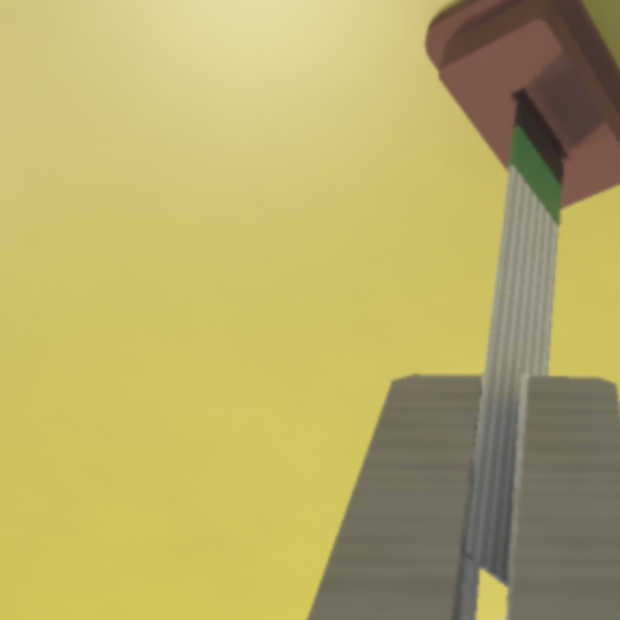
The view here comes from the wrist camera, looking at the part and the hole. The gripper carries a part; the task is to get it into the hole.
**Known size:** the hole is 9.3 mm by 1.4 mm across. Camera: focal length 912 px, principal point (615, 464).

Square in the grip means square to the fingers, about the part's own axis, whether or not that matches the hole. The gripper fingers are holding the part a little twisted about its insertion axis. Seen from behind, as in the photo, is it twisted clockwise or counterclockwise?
Counterclockwise

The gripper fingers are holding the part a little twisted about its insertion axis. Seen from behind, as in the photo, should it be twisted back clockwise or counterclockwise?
Clockwise
